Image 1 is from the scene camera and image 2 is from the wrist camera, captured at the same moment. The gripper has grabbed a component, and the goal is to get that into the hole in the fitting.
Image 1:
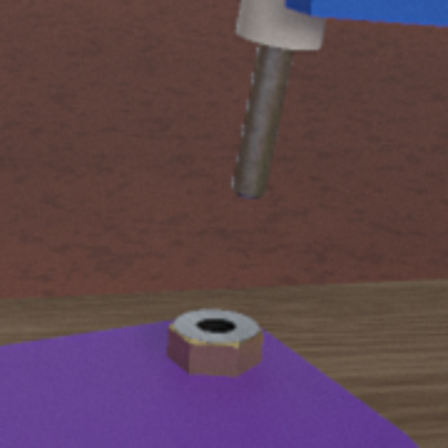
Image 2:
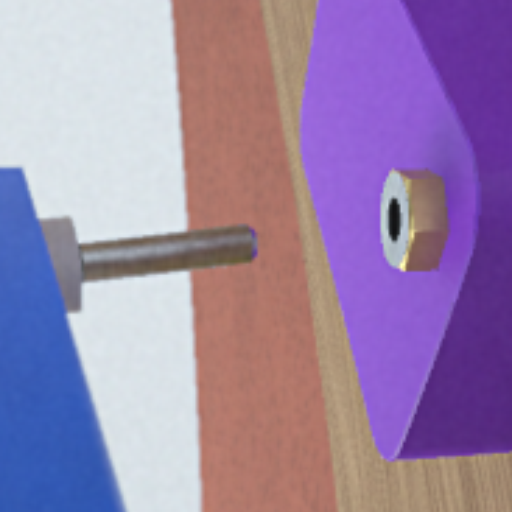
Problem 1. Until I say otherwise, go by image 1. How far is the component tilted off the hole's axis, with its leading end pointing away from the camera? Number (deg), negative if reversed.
-3
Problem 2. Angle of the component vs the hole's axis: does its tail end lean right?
yes
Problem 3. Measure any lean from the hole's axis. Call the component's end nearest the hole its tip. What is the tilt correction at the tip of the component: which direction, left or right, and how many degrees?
Right, 7°
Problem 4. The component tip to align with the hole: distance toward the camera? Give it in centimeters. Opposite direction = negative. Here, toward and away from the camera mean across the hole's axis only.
0.15
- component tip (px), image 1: (247,195)
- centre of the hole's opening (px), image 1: (216,326)
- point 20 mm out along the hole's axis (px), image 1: (226,160)
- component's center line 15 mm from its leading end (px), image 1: (273,65)
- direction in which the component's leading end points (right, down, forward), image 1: [-0.17, 0.90, 0.40]
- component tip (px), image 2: (253,242)
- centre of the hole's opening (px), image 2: (394,219)
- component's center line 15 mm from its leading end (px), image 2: (105,260)
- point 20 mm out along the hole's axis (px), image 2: (206,222)
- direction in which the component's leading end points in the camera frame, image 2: [0.99, -0.10, 0.07]
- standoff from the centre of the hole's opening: 1.55 cm
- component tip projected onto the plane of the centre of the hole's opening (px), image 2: (401,239)
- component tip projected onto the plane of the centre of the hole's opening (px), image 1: (239,322)
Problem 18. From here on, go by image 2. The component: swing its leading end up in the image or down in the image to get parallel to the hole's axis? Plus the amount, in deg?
6° down
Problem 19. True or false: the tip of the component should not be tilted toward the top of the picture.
True
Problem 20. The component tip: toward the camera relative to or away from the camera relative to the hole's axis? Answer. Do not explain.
toward
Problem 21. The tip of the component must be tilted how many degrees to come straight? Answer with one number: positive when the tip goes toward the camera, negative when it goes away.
+5°
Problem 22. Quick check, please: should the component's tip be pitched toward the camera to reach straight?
Yes
